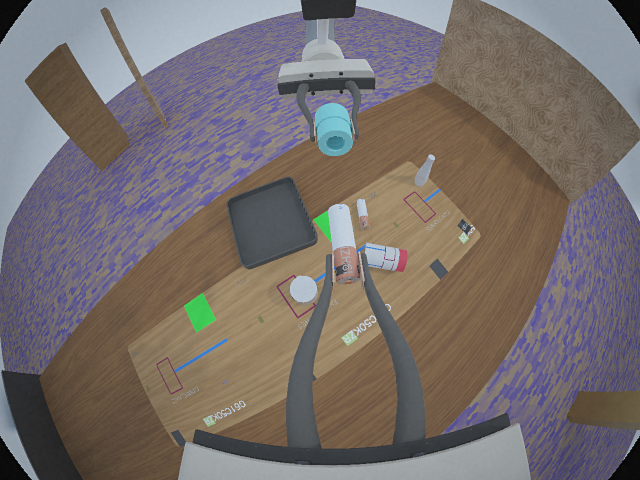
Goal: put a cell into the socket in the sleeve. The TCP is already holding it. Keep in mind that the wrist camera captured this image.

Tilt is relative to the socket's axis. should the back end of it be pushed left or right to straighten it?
left
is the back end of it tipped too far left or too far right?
right
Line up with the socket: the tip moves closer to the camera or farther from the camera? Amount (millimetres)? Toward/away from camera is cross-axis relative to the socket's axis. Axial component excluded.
Closer, 3.9 mm
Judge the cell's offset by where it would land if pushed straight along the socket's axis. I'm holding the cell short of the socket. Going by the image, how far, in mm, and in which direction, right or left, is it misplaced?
3.5 mm, left
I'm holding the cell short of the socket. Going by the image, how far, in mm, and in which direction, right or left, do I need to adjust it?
3.5 mm, right
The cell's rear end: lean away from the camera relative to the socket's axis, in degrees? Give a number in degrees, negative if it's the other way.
-1
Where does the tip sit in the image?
[338, 209]
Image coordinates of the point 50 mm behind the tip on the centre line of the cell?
[348, 280]
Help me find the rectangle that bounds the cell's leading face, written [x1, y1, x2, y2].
[328, 203, 348, 215]
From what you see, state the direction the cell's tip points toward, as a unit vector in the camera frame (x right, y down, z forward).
[-0.08, -0.88, 0.47]
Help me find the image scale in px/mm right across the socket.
1.2
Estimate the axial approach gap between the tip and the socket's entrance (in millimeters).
63.3 mm
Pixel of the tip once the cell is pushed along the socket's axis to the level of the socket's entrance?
[331, 147]
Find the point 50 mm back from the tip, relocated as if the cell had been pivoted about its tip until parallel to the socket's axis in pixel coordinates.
[345, 281]
